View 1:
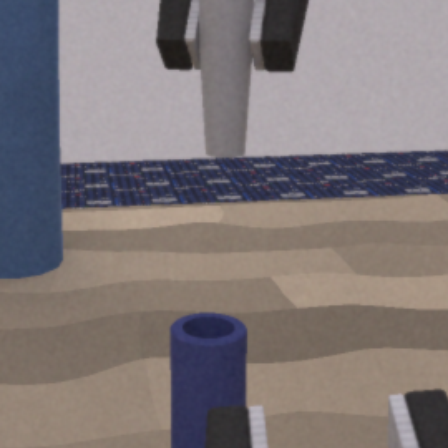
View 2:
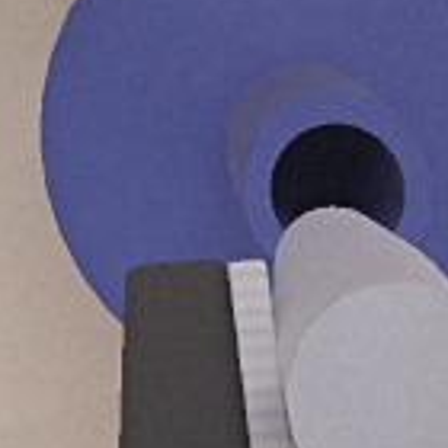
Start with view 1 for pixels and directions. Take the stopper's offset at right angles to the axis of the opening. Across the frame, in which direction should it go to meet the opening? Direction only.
left

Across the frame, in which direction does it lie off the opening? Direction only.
right

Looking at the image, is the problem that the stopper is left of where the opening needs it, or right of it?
It's right of it.
